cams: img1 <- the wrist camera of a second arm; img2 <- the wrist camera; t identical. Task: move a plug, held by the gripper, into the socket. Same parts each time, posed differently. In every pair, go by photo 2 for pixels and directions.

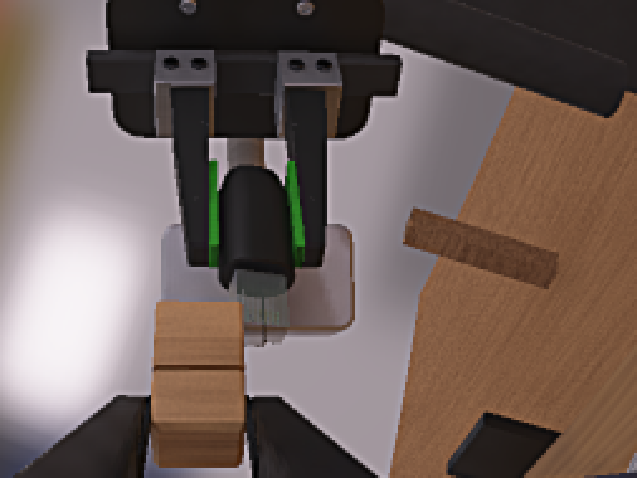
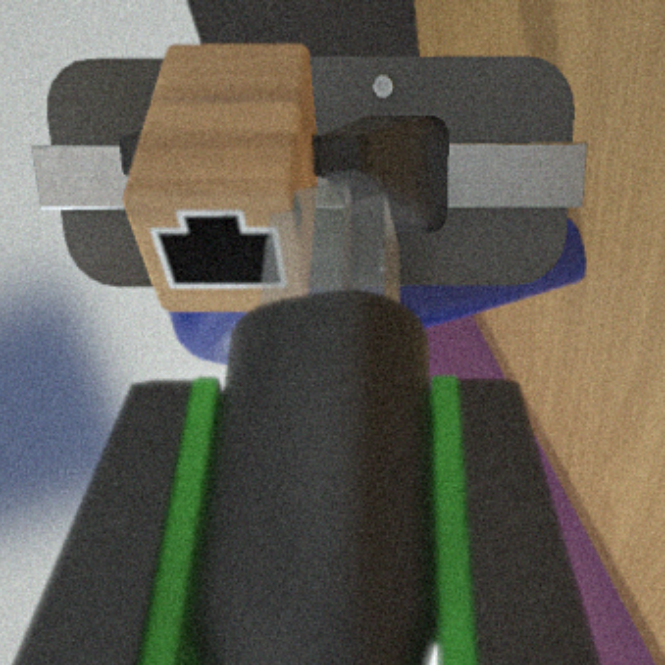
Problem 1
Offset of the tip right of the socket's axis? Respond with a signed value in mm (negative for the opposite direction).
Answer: 11

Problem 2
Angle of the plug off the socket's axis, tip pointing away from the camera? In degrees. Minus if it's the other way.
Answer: -2

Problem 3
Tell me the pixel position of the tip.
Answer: (335, 228)

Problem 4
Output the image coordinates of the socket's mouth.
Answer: (221, 258)

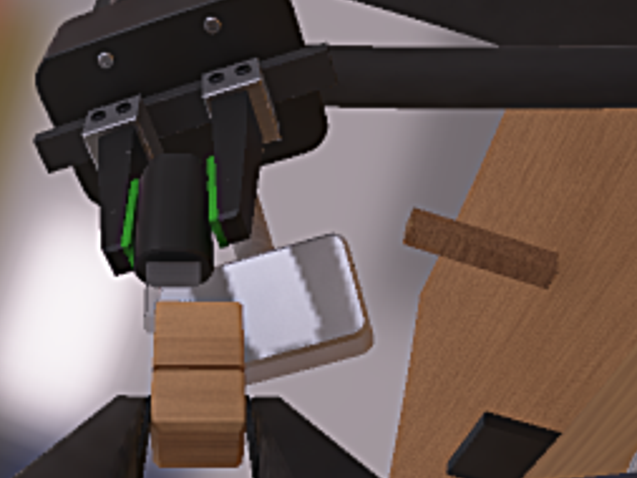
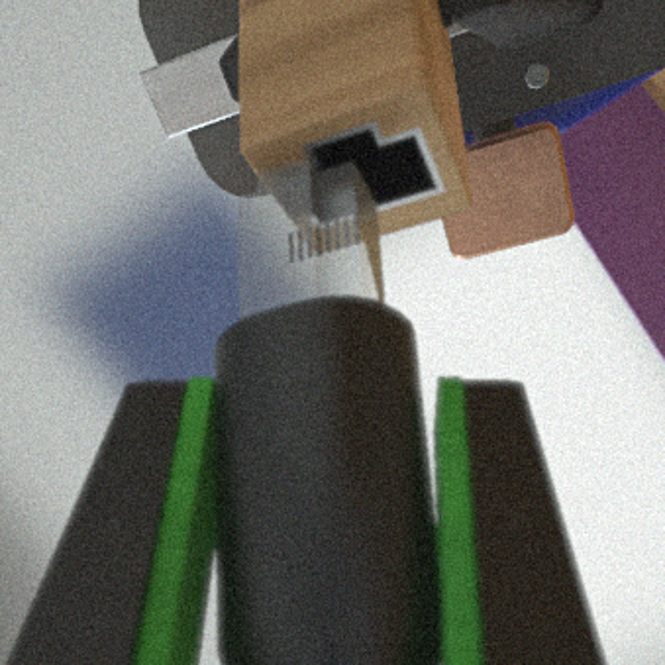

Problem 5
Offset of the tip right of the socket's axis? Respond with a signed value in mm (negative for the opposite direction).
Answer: -5

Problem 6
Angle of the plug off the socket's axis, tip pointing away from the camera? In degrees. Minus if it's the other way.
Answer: -2

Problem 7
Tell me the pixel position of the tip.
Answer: (308, 199)

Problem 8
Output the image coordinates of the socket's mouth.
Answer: (364, 182)

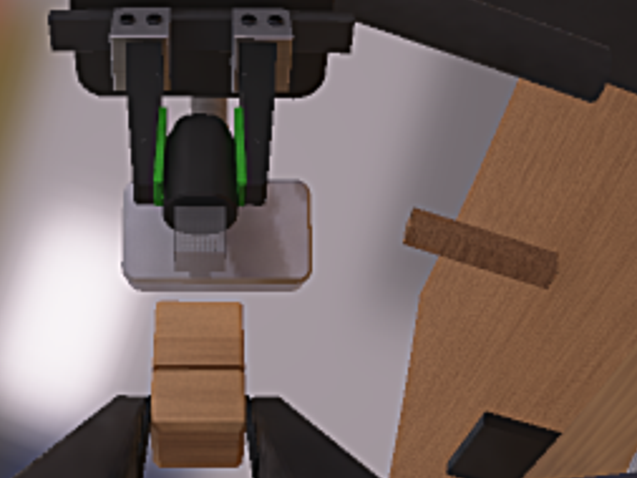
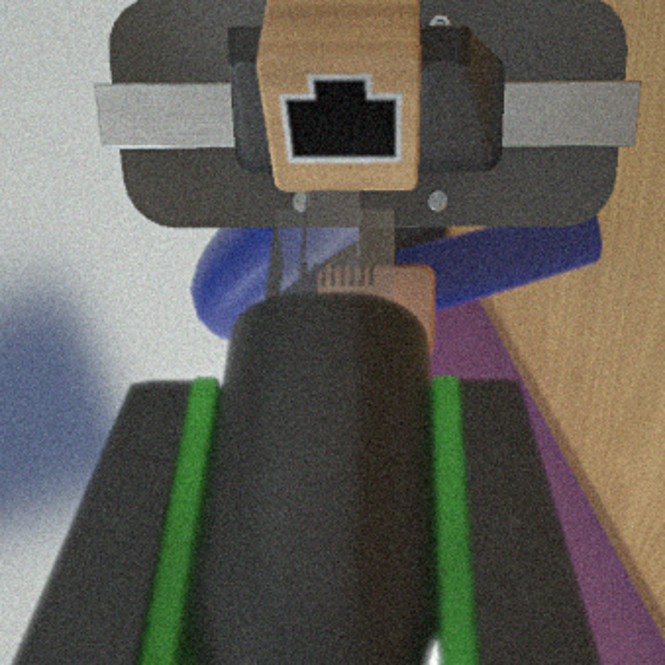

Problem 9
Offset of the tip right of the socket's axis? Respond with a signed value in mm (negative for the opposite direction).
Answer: 0

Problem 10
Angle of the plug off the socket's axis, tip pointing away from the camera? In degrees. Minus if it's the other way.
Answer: 0

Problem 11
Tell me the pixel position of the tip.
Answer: (336, 234)

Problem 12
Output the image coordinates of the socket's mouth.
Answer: (342, 129)

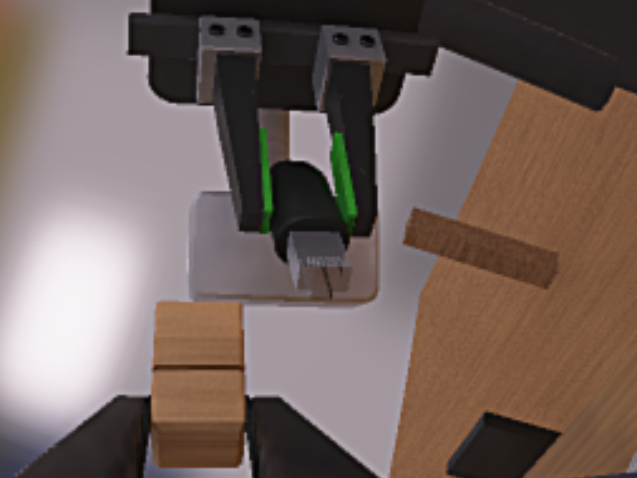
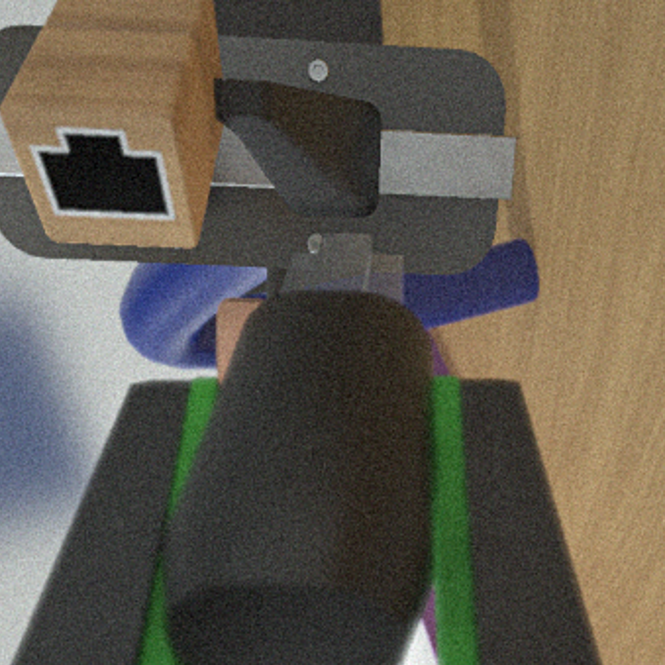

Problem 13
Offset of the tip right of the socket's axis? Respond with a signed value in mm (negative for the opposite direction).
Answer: 27

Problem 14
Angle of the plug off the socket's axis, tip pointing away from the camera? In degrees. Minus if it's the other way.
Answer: 13

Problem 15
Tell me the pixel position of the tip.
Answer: (349, 281)

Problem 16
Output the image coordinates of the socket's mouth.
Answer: (105, 184)
